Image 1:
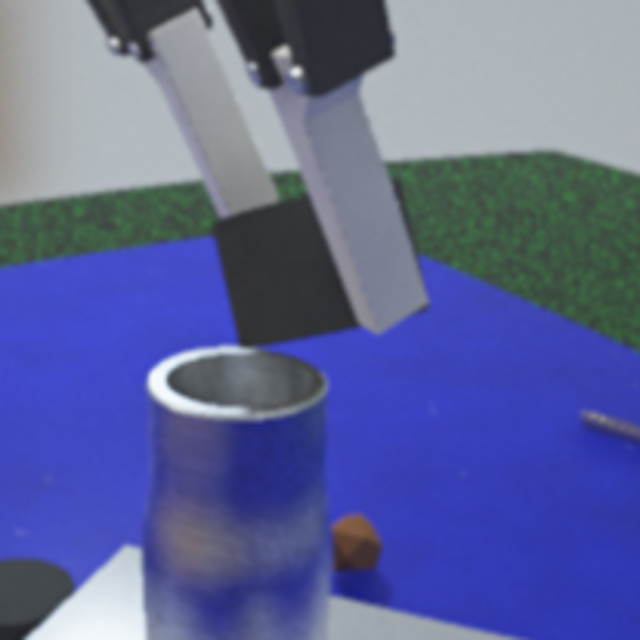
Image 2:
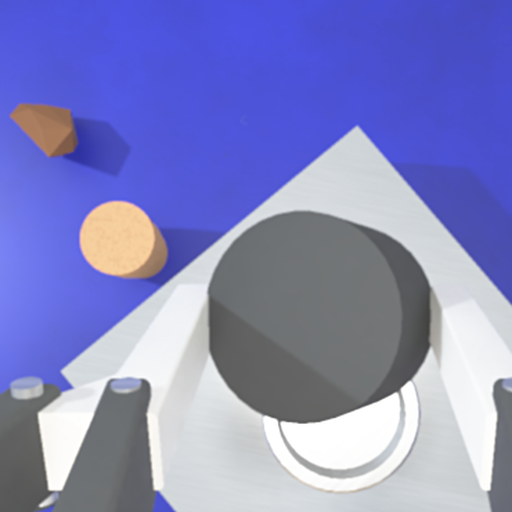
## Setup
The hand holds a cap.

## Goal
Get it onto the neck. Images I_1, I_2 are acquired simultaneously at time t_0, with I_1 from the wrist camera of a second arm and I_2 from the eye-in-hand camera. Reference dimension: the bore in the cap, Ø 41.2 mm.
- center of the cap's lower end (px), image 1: (334, 328)
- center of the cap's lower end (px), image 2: (345, 316)
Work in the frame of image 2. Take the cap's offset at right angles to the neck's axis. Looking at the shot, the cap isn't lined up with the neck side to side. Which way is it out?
Right
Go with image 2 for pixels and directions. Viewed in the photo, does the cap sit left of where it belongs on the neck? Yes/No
No
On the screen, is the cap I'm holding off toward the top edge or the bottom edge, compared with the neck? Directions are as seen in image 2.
top
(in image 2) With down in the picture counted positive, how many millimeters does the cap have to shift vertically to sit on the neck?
23.9 mm
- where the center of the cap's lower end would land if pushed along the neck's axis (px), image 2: (344, 318)
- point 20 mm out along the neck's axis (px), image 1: (237, 291)
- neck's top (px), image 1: (237, 378)
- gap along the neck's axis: 8.3 mm
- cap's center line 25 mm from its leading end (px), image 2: (305, 317)
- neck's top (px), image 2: (341, 413)
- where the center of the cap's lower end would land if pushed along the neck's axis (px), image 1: (333, 362)
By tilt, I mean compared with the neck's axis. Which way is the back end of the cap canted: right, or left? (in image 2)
It's canted left.
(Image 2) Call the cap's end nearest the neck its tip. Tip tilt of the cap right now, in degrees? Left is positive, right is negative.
-22°
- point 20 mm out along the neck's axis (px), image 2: (343, 419)
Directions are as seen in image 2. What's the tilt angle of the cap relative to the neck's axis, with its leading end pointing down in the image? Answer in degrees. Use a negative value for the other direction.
-4
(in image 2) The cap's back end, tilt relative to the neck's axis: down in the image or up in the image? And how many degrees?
down, 4°
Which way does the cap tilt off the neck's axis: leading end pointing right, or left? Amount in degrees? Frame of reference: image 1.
right, 14°
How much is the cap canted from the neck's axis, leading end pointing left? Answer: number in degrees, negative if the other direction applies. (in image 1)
-14
